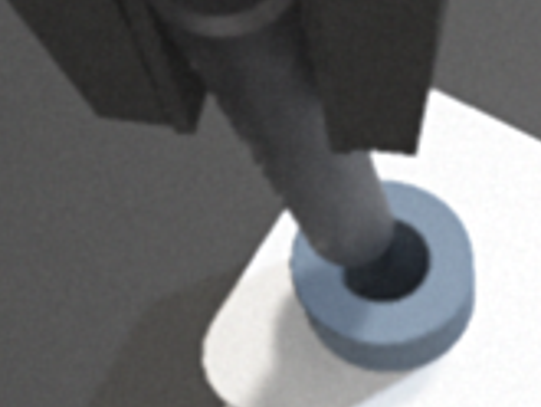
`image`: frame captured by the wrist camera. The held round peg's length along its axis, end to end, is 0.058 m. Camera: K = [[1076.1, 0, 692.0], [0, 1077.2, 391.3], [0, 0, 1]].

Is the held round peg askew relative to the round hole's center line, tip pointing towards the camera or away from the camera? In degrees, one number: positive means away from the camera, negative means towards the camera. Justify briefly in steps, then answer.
If it were straight, the held round peg would be seen about 25° from end-on
It's seen about 19° from end-on
Its tail end leans 25 - 19 = 6° towards the camera, so its tip points away from the camera
So: 6
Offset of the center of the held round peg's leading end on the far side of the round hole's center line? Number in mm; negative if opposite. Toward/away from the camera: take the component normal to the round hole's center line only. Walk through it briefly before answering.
Tip at (350, 226), round hole at (383, 259)
Gap along the axis ≈ 9.0 mm
Pushed straight in, it lands at (359, 256)
Its miss has a component of 8.4 px away from the camera
Scale that way ≈ 7.47 px/mm
Offset = 8.4 / 7.47 = 1.1 mm
So: 1.1
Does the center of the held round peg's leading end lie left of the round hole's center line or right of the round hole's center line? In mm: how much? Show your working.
Tip at (350, 226), round hole at (383, 259)
Gap along the axis ≈ 9.0 mm
Pushed straight in, it lands at (359, 256)
Its miss has a component of 22.6 px left
Scale that way ≈ 8.25 px/mm
Offset = 22.6 / 8.25 = 2.7 mm
So: 2.7 mm left
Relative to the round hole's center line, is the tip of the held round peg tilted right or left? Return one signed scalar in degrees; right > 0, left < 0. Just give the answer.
3
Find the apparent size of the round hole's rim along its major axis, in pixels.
96
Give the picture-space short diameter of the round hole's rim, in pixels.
86
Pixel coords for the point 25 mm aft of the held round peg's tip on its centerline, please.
(311, 147)
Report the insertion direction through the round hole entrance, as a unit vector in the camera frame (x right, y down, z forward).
[-0.17, 0.27, 0.95]
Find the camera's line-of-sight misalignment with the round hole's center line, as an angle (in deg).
23
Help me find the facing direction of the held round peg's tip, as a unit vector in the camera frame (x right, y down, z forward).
[-0.16, 0.15, 0.98]
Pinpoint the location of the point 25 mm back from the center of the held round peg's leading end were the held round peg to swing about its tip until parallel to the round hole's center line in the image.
(316, 117)
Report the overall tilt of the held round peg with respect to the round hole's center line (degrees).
7
